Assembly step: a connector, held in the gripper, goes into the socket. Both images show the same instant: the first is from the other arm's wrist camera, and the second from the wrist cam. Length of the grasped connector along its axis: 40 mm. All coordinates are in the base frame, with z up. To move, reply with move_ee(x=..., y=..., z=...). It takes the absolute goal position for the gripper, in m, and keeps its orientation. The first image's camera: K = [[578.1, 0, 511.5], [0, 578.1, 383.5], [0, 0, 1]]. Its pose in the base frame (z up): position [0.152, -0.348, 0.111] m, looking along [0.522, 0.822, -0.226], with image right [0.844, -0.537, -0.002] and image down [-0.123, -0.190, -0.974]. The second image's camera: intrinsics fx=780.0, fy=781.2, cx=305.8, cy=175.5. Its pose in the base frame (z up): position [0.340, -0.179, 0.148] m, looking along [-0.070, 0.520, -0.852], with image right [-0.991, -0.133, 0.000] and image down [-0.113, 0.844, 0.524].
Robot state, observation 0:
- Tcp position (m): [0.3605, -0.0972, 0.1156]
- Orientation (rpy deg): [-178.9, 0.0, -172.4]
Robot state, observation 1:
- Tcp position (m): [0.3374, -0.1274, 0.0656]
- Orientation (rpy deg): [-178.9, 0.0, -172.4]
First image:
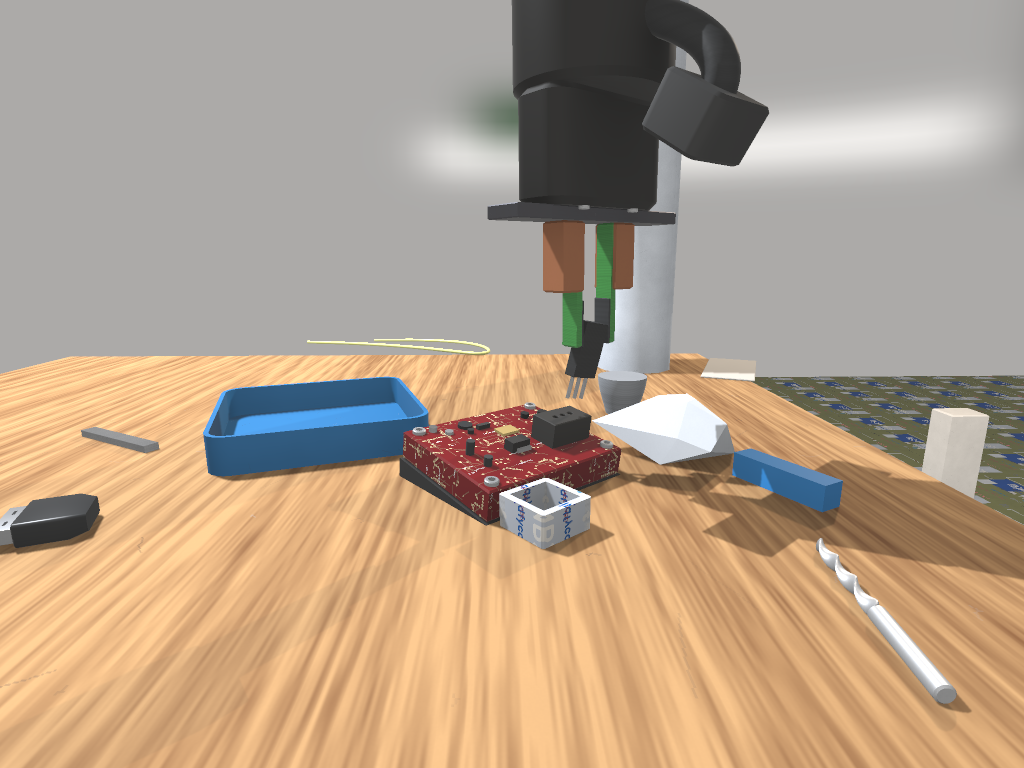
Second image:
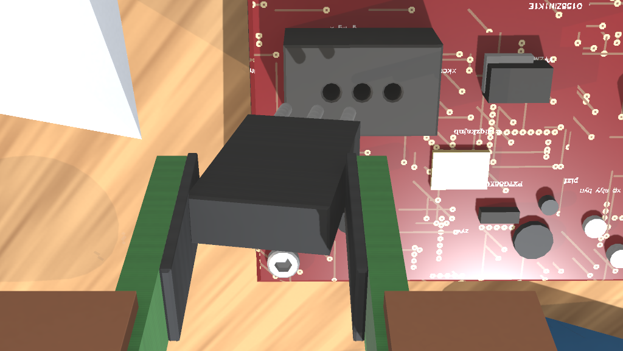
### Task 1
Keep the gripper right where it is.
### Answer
move_ee(x=0.3374, y=-0.1274, z=0.0656)

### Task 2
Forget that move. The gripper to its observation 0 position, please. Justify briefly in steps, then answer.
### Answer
Now at [0.3374, -0.1274, 0.0656]
Move by [0.0231, 0.0302, 0.0500]
x: 0.3374 + 0.0231 = 0.3605
y: -0.1274 + 0.0302 = -0.0972
z: 0.0656 + 0.0500 = 0.1156
Answer: move_ee(x=0.3605, y=-0.0972, z=0.1156)
